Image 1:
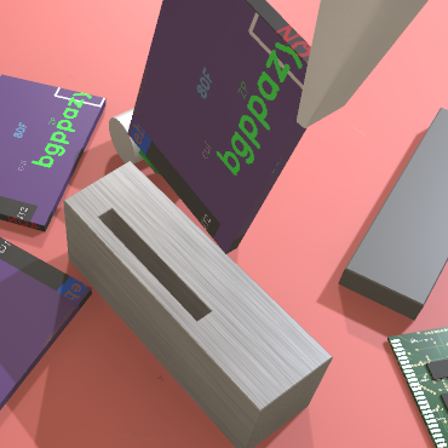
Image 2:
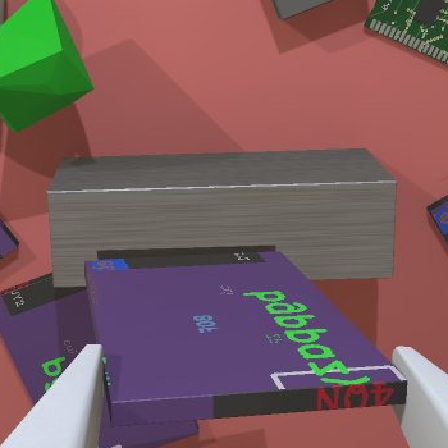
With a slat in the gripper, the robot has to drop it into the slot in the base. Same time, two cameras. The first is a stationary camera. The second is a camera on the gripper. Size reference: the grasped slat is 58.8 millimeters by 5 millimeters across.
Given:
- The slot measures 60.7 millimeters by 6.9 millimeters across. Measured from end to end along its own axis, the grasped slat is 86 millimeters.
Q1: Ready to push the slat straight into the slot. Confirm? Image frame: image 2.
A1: No. Tilt the slat's back end 9° left and 4° away from the camera, pivoting on its leading end. Turn it 2° counterclockwise, as seen from its back end. Move the slat 0.9 mm right and 12.1 mm away from the camera. Then push it straight in.
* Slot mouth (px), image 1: [152, 261]
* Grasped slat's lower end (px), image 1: [180, 189]
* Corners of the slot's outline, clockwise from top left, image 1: [98, 216], [111, 208], [211, 311], [197, 320]
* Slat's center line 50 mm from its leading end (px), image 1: [218, 94]
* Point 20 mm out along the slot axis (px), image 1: [154, 231]
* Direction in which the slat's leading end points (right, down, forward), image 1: [-0.09, 0.45, 0.89]
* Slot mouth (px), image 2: [186, 257]
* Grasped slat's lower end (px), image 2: [183, 263]
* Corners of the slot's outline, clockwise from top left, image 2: [97, 251], [275, 245], [275, 264], [98, 270]
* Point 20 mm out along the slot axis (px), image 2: [188, 282]
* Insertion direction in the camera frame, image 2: [0.01, -0.24, 0.97]
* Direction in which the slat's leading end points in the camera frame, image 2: [-0.15, -0.16, 0.98]
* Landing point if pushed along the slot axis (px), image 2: [181, 224]
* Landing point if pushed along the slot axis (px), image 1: [174, 244]

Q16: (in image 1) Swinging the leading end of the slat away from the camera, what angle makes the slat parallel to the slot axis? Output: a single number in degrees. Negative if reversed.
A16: -4
